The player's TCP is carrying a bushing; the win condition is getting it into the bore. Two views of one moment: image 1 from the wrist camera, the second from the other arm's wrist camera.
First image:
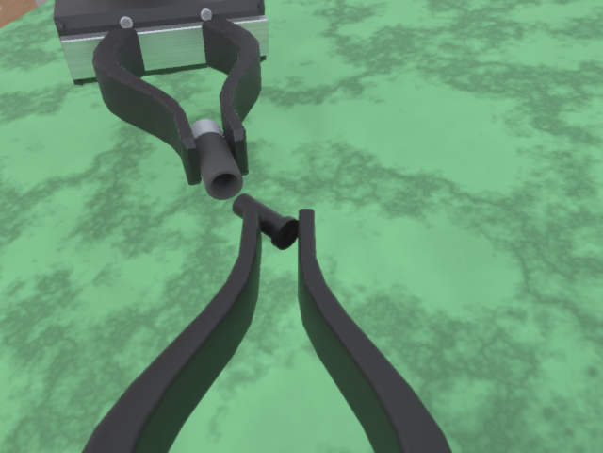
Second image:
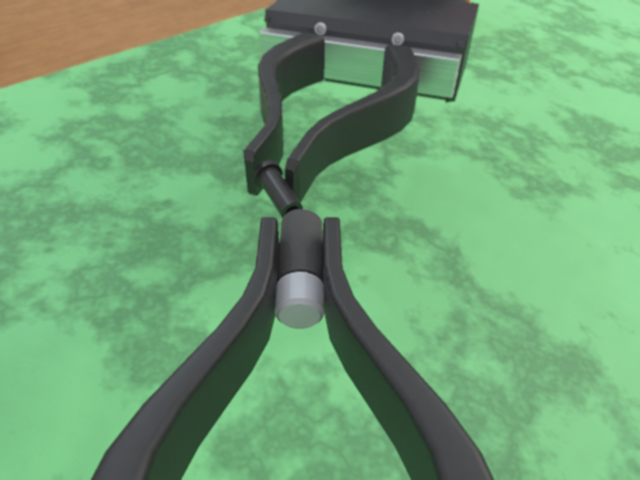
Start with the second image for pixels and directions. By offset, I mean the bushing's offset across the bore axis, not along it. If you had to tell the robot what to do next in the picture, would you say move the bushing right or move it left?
I'd say move it right.
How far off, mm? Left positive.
2.8 mm
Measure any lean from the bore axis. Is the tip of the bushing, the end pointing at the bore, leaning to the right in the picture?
Yes
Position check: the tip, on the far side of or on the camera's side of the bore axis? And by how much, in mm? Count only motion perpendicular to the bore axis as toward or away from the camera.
Far side, 2.2 mm
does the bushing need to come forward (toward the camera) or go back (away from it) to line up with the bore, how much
forward, 2.2 mm
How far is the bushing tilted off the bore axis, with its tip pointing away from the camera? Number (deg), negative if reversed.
1
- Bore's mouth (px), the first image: (225, 185)
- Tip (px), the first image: (241, 204)
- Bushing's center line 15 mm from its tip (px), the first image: (277, 227)
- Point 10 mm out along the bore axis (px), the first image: (233, 205)
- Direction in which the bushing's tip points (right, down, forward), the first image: [-0.71, -0.44, 0.55]
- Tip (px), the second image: (292, 211)
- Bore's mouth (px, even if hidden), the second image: (301, 224)
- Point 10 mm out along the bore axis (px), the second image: (302, 200)
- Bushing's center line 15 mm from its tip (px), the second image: (272, 181)
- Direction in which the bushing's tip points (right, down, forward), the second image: [0.44, 0.66, -0.62]
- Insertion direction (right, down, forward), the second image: [0.00, 0.70, -0.72]
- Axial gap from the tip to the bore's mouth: 7.5 mm
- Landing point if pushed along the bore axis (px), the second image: (291, 229)
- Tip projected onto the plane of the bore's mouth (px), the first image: (235, 189)
